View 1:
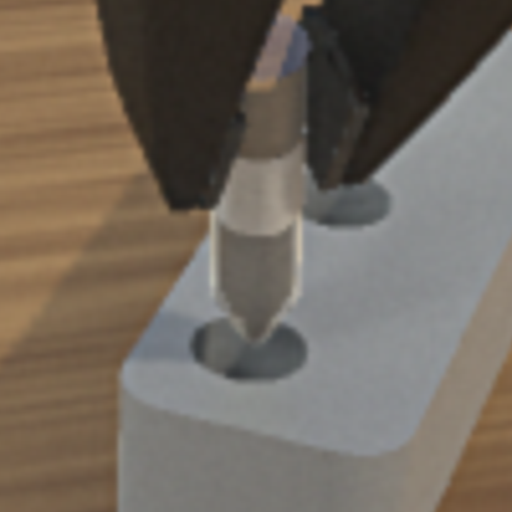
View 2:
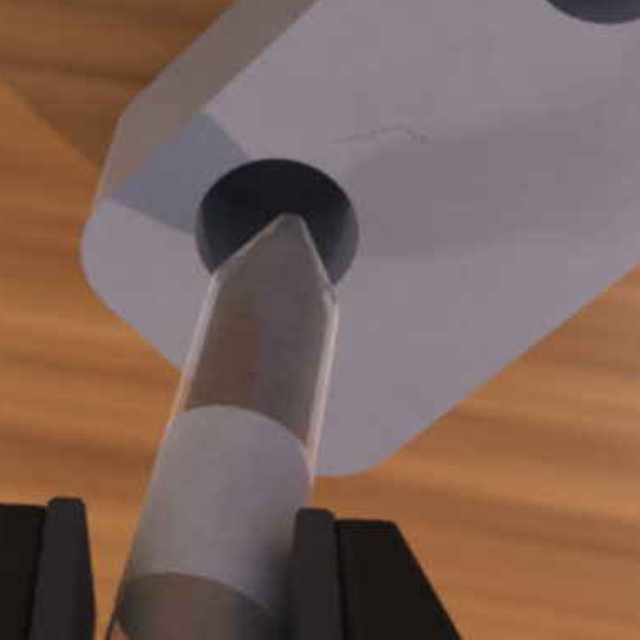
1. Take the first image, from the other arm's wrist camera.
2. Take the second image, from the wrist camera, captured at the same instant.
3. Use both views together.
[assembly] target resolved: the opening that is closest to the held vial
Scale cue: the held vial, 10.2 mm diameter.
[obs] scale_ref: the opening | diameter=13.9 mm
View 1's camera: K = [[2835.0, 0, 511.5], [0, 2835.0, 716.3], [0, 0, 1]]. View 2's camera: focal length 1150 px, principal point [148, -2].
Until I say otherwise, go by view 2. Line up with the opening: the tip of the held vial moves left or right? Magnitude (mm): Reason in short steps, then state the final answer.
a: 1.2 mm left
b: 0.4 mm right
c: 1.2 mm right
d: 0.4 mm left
Leading end at [290, 225], opening at [276, 233]
Gap along the axis ≈ 0.5 mm
Pushed straight in, it lands at [290, 222]
Its miss has a component of 14.8 px right
Scale that way ≈ 11.86 px/mm
Offset = 14.8 / 11.86 = 1.2 mm
So: a

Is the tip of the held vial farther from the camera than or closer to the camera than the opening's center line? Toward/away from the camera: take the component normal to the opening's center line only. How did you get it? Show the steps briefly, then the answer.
View 2: leading end at [290, 225], opening at [276, 233]
View 1: leading end at [254, 337], opening at [249, 348]
Let g be the gap along the axis, d the offset away from view 2's camera, and s the offset to the right in view 2
s ≈ 1.2 mm
In view 2 it looks -0.7 mm out along the axis: 0.46 g + 0.89 d - 0.01 s = -0.7
In view 1 it looks 1.3 mm out along the axis: 0.83 g - 0.48 d + 0.29 s = 1.3
Solving: g = 0.5 mm, d = -1.1 mm
So: Closer

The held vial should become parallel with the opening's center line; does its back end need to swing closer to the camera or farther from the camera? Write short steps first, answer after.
Leading end at [290, 225]
30 mm back along its center line: [218, 541]
If it were straight, that would be at [303, 460]
The difference has a component of 96.5 px farther from the camera
At about 13.83 px/mm, that's 96.5 / 13.83 = 7.0 mm
Its back end leans asin(7.0 / 30) = 13° that way, so its leading end points closer to the camera
So: Closer

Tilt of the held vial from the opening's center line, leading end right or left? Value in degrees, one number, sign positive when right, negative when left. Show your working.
Leading end at [290, 225]
30 mm back along its center line: [218, 541]
If it were straight, that would be at [303, 460]
The difference has a component of 89.3 px left
At about 16.49 px/mm, that's 89.3 / 16.49 = 5.4 mm
Its back end leans asin(5.4 / 30) = 10° that way, so its leading end points right
So: 10
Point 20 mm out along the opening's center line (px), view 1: [259, 200]
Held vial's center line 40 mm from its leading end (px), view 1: [258, 97]
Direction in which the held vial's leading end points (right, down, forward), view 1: [-0.09, 0.52, 0.85]
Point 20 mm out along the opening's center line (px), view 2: [279, 371]
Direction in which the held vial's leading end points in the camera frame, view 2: [0.25, -0.50, 0.83]
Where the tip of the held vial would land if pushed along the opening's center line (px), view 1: [254, 341]

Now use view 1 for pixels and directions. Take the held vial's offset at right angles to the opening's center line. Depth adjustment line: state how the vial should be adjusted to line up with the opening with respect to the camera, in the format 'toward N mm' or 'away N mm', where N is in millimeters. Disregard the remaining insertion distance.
toward 1.5 mm

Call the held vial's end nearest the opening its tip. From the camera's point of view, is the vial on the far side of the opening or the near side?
The far side

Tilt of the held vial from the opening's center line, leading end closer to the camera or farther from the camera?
Farther
